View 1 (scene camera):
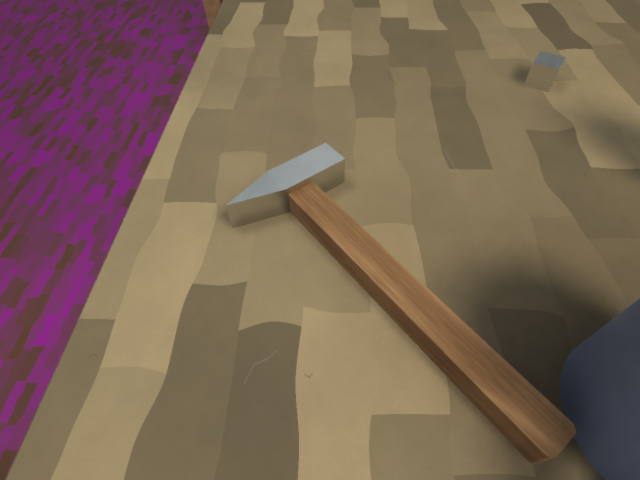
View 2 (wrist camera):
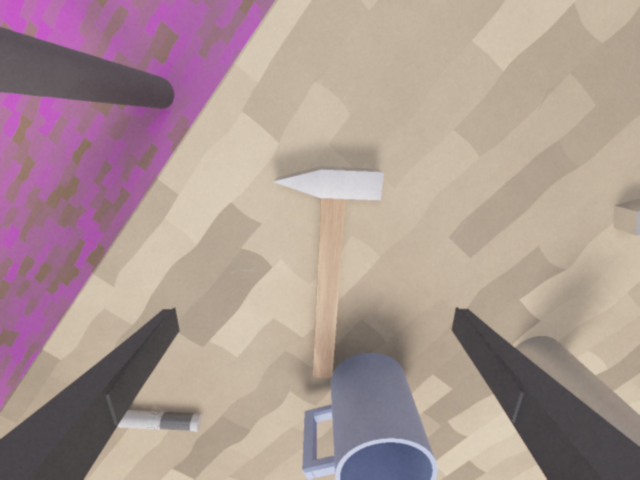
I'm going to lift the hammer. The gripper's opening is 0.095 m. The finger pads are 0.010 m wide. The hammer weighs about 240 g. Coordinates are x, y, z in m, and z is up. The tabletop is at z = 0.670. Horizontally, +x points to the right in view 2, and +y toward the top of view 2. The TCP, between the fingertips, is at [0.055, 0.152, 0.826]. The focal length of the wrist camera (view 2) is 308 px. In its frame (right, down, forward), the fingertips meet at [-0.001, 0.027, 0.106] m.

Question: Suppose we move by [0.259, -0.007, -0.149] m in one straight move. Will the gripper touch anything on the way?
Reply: No.

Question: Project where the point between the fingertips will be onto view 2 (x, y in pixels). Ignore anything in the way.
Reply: [634, 216]

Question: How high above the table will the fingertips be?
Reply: 0.007 m
